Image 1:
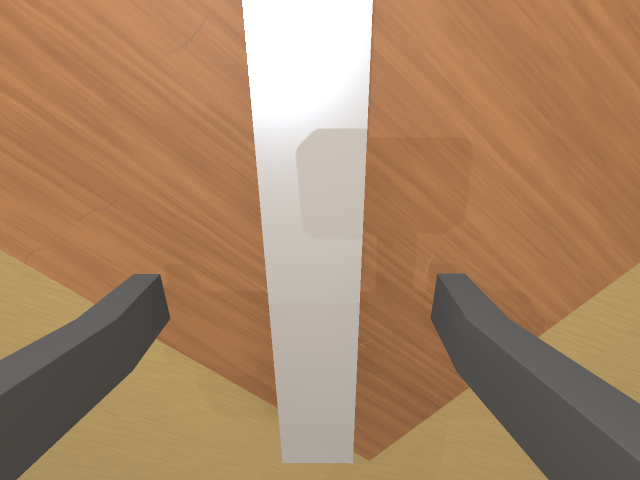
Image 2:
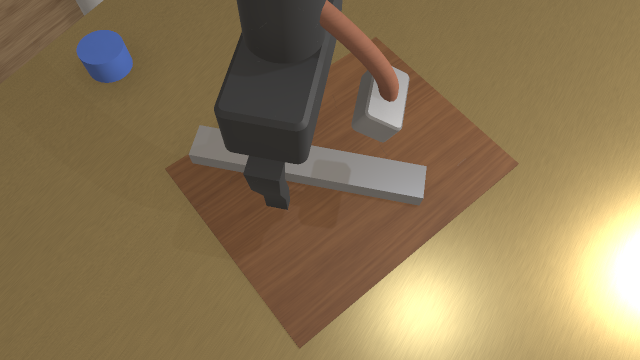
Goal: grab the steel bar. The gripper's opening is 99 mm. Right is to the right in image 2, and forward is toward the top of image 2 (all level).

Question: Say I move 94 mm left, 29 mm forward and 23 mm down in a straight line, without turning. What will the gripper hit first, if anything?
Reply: The table
